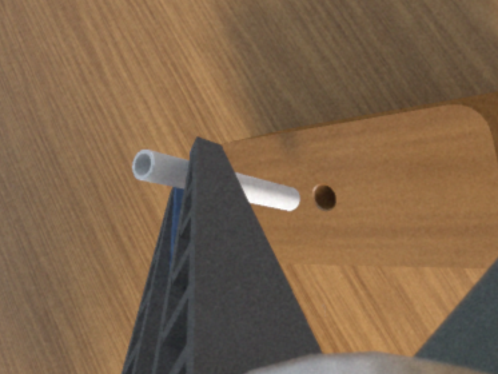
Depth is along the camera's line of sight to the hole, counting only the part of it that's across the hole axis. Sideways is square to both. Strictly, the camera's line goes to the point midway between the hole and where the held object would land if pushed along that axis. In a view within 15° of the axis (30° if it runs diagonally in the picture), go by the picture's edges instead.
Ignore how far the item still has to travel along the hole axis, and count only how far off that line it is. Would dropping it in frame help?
Yes

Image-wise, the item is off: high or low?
High

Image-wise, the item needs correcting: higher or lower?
Lower

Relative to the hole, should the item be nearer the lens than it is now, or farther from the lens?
Nearer

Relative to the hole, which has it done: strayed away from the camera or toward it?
away

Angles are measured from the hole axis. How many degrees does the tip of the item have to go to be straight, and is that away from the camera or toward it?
11°, toward the camera

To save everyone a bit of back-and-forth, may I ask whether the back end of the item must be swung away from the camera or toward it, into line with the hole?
Away

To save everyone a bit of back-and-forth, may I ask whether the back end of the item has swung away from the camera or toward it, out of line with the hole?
Toward

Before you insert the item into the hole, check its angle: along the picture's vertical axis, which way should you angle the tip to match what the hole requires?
Up

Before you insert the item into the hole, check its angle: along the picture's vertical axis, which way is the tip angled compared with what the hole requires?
Down
